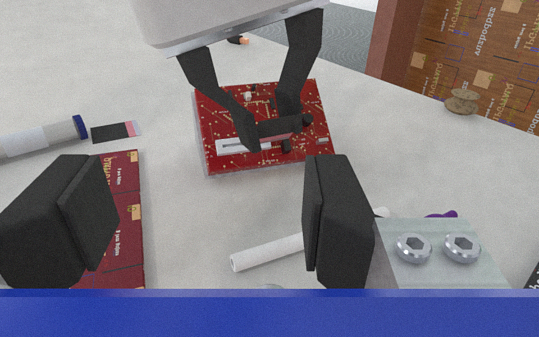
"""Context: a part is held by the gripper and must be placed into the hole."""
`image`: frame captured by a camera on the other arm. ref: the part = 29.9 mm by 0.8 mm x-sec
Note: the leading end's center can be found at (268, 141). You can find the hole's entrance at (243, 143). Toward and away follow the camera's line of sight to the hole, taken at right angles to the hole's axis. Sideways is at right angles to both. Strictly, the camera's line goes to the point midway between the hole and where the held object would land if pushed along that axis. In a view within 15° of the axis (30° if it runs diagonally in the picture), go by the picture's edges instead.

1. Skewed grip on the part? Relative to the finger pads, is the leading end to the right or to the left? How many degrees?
0 degrees

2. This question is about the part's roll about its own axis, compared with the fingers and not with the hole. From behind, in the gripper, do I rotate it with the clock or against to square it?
against

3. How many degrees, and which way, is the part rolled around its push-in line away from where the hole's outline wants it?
4° counterclockwise.

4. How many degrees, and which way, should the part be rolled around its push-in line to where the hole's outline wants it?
4° clockwise.

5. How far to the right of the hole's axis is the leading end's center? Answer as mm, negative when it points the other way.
15.5

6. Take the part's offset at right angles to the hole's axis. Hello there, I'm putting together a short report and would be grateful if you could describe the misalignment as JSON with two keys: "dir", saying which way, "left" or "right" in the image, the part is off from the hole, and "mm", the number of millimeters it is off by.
{"dir": "right", "mm": 15.5}

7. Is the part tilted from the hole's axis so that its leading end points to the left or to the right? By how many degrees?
0 degrees

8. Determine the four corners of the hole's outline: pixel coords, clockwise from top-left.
(222, 144), (264, 139), (264, 142), (222, 147)

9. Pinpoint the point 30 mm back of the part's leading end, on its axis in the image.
(278, 123)

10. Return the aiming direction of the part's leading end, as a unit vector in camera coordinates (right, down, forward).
[-0.21, 0.30, 0.93]

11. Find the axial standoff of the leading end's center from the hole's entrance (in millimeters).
13.3 mm

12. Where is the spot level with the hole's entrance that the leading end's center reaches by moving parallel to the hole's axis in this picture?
(265, 148)
